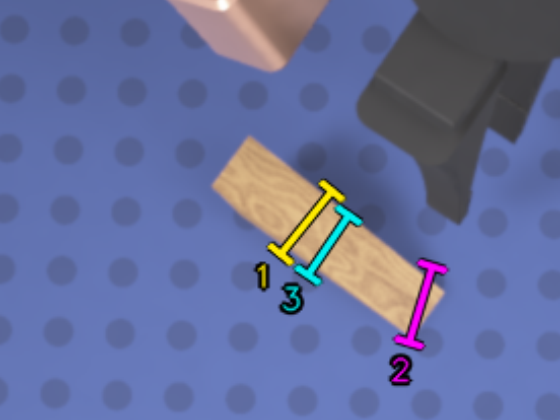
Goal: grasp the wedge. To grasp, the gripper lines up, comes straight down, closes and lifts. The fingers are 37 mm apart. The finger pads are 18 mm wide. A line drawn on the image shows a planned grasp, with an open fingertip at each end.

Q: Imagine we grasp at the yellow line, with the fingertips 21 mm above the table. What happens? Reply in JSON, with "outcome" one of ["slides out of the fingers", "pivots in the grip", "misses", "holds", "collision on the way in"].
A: {"outcome": "holds"}
